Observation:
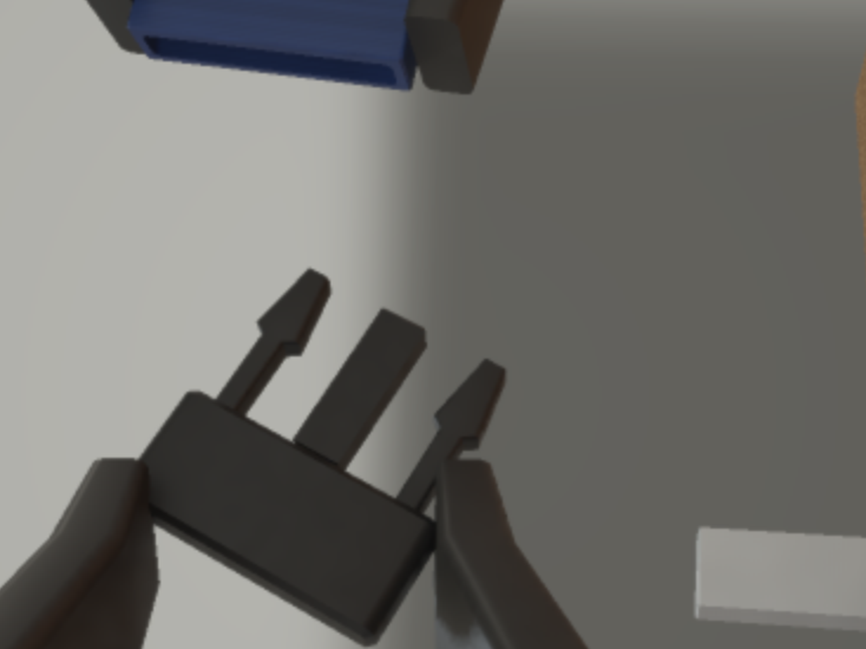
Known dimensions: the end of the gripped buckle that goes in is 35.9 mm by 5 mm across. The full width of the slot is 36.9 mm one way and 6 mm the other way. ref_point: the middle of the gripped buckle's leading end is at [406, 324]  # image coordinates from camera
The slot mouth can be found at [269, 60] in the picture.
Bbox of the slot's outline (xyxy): [140, 34, 398, 85]
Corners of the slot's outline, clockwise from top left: [140, 34], [391, 65], [398, 85], [154, 55]
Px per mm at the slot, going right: 7.2
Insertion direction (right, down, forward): [0.20, -0.95, 0.22]
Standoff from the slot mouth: 32.4 mm
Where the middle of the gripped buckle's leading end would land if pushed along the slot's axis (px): [451, 114]

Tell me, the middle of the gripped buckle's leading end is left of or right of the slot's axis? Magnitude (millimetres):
27.1 mm right

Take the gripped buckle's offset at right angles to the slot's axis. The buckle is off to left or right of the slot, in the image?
Right

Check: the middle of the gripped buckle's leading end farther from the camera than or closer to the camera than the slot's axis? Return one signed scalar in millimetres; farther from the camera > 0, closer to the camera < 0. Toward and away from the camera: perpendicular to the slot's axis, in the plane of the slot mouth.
+2.8

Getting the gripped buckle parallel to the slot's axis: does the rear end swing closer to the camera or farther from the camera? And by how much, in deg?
6° farther

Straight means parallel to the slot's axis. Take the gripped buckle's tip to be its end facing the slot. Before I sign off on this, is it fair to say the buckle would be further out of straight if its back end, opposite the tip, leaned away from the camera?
No

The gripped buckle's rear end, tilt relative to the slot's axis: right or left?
Left

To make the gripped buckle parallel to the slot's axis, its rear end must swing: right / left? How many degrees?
21° right
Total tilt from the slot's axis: 21°
